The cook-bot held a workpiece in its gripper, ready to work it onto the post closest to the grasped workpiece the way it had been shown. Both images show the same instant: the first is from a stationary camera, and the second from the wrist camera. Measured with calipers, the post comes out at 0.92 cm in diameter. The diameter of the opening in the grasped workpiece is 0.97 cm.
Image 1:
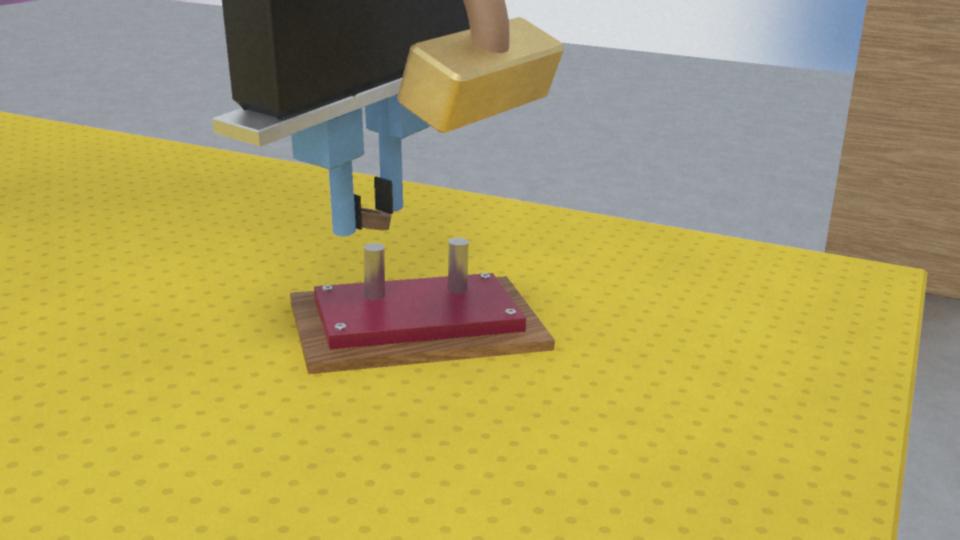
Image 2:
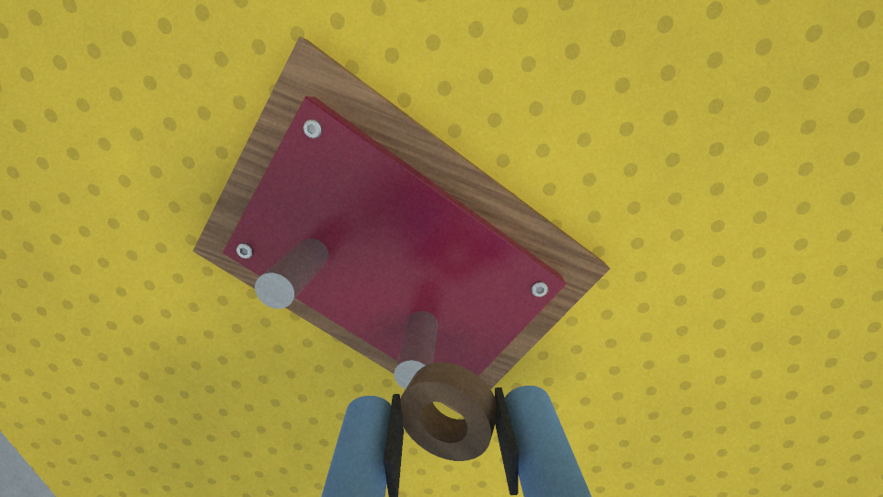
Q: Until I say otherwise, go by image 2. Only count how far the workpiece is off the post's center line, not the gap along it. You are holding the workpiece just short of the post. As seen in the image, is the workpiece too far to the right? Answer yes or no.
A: Yes
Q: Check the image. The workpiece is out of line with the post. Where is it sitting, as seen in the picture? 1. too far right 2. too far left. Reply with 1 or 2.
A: 1
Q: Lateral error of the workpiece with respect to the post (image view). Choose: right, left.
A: Right
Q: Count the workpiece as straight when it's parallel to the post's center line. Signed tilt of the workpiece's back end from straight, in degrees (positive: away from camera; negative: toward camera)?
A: +2°
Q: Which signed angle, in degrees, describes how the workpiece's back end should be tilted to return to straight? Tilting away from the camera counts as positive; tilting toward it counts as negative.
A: -2°
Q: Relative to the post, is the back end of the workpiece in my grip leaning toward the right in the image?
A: No
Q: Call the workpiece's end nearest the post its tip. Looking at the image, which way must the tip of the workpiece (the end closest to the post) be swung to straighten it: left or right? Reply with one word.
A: left
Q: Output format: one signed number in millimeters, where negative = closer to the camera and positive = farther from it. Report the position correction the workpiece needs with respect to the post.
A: 7.3
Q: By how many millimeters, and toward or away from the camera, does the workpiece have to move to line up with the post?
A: 7.3 mm away from the camera.
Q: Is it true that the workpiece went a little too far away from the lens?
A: No
